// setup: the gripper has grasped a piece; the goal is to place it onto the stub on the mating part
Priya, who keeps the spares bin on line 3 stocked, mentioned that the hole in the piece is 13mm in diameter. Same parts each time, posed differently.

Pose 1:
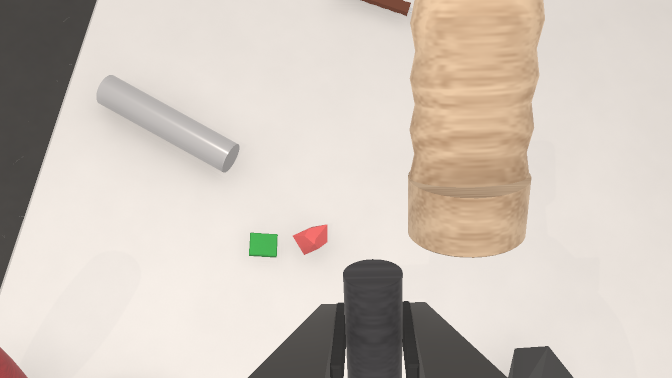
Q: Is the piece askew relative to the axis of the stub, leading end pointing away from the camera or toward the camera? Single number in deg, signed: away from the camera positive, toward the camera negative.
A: 0
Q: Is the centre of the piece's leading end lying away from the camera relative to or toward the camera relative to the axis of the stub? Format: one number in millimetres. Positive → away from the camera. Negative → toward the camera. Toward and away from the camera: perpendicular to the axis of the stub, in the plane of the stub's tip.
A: -11
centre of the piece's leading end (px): [465, 232]
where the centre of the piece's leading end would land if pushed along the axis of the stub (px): [461, 303]
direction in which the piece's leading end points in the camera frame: [0.03, 0.87, 0.49]
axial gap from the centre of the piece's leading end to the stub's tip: 14 mm

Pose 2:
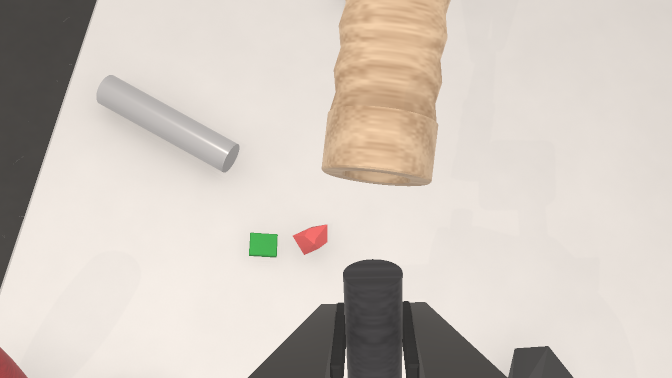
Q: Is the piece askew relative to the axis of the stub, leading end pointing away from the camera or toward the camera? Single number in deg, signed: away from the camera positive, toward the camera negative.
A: -28
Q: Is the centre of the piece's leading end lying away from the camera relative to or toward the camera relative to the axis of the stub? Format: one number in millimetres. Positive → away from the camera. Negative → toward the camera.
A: -3
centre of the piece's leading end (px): [376, 177]
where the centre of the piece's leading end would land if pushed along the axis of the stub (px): [377, 279]
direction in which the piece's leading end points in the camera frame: [-0.11, 0.99, 0.04]
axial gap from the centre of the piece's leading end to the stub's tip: 21 mm

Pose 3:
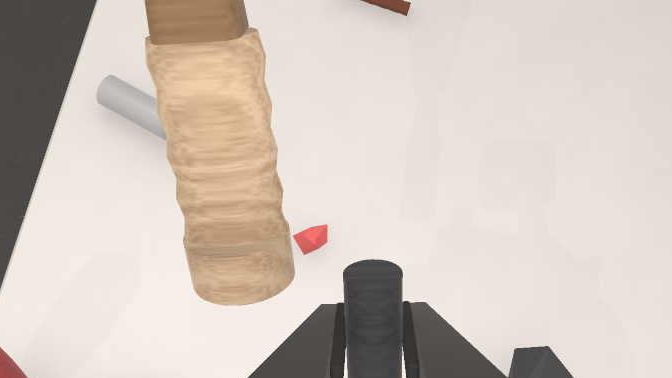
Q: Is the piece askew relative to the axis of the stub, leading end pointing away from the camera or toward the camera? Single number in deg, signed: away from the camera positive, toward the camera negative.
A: 2
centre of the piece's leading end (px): [244, 278]
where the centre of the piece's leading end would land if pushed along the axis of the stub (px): [245, 281]
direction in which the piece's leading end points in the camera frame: [0.06, 0.84, 0.53]
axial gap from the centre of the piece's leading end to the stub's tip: 1 mm

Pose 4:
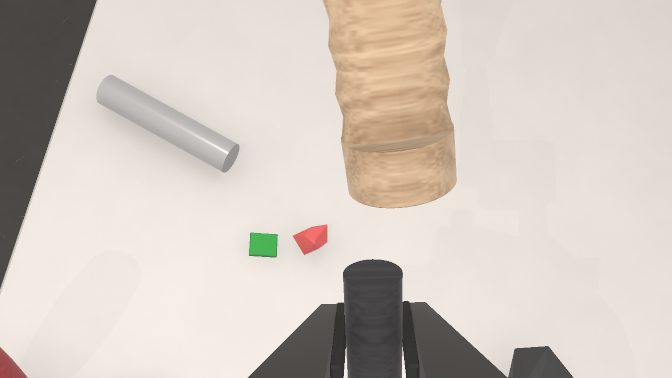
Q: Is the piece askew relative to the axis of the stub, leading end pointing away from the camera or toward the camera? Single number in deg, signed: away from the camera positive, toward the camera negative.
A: 2
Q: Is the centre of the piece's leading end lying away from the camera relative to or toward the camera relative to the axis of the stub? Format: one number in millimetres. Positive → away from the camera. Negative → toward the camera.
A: -1
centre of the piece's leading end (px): [402, 185]
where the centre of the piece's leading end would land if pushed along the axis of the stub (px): [401, 274]
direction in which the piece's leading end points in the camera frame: [0.13, 0.84, 0.53]
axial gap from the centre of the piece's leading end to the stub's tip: 19 mm

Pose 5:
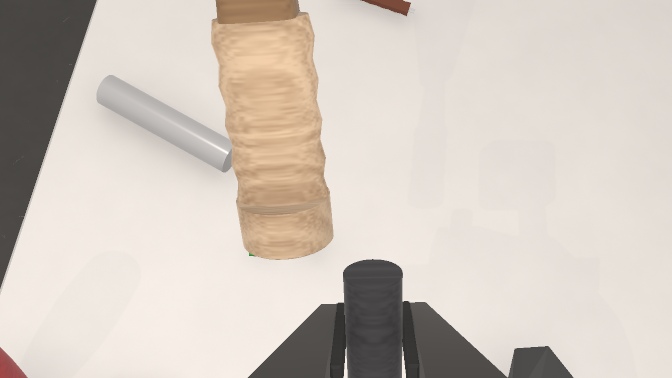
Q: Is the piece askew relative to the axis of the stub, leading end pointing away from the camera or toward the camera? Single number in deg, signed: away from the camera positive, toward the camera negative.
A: 0
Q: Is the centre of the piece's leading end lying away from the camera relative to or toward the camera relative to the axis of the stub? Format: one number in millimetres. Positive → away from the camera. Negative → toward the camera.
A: 17
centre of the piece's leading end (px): [288, 239]
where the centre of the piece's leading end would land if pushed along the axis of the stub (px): [288, 241]
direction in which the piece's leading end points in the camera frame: [0.06, 0.86, 0.51]
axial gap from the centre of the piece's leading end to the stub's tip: 0 mm

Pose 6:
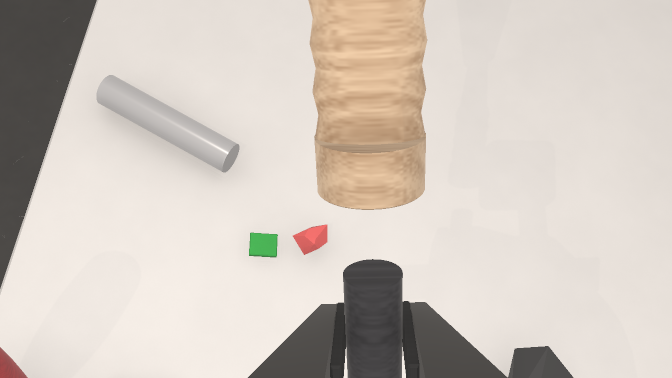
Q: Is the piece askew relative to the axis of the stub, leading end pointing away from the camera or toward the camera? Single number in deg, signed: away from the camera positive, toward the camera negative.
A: 0
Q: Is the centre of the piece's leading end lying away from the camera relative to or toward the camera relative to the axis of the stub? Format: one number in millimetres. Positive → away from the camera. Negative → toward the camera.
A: 0
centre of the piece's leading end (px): [371, 189]
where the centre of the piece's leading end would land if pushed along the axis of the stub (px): [372, 273]
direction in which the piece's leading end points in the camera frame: [0.03, 0.87, 0.50]
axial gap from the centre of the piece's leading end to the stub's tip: 18 mm

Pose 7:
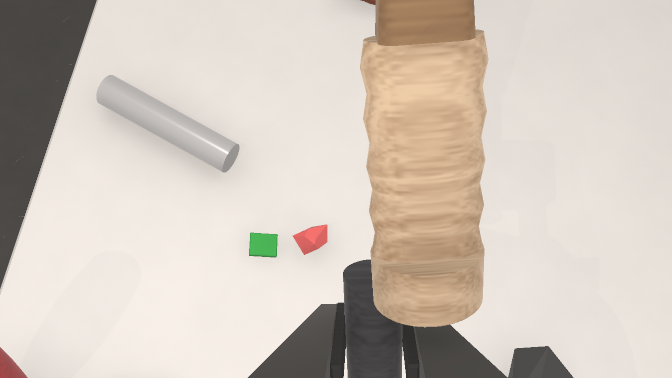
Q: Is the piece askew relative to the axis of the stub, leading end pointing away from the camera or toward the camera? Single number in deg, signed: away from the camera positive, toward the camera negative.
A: 0
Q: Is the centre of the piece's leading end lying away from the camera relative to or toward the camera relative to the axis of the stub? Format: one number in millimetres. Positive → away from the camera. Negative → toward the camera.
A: -11
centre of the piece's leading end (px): [427, 298]
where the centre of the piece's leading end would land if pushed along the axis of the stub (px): [427, 300]
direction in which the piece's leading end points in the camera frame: [0.07, 0.86, 0.50]
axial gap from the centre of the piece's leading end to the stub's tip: 1 mm
